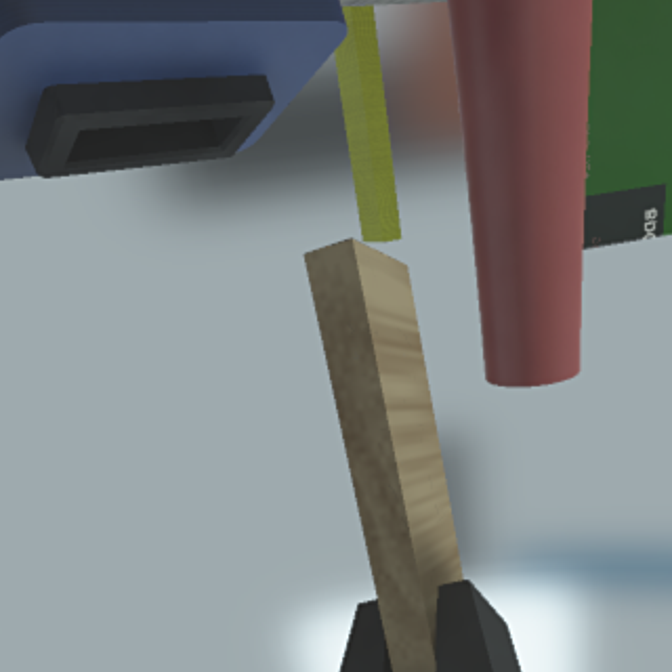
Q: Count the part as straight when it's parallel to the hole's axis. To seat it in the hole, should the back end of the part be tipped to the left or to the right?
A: right
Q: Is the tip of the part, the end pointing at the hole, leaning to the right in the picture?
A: Yes
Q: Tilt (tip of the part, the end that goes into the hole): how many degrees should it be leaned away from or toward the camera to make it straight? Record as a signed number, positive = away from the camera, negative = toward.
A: -5°
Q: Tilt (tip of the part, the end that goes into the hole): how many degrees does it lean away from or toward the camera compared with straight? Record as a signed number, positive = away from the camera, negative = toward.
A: 5°
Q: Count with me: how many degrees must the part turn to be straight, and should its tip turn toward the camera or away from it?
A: 5 degrees, toward the camera.
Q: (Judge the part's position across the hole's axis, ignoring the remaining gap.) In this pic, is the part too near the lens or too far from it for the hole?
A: Too far
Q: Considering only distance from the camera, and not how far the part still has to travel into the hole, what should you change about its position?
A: Move it closer to the camera
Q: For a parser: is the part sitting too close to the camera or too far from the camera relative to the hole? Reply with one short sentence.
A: It is too far from the camera.
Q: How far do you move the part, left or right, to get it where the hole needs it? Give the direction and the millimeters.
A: 18.6 mm left
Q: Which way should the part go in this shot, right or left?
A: It should go left.
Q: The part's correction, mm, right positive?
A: -18.6 mm
